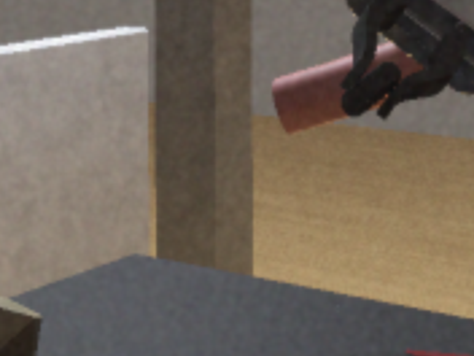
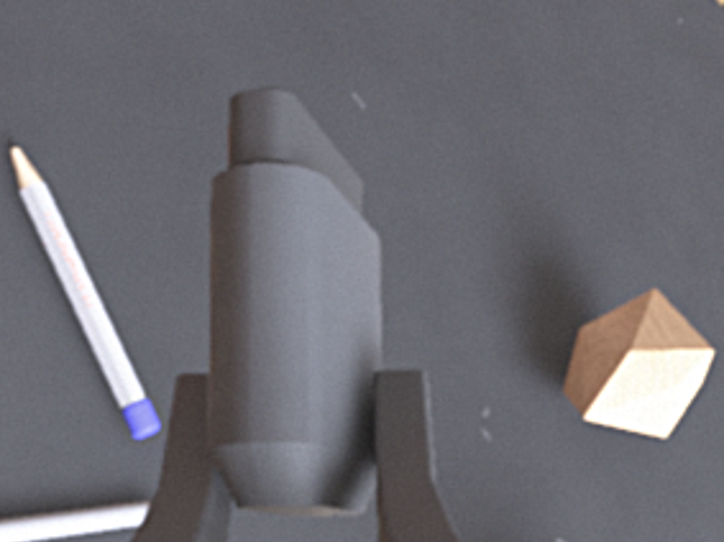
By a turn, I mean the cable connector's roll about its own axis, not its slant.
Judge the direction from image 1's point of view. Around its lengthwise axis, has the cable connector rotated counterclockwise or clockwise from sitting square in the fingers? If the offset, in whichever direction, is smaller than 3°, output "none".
Clockwise
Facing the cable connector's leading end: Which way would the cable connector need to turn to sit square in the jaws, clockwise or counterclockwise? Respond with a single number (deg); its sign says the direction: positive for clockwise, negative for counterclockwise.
-15
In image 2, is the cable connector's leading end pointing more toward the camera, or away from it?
Away
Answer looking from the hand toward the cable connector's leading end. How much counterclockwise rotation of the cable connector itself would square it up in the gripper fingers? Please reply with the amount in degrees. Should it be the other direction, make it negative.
-15
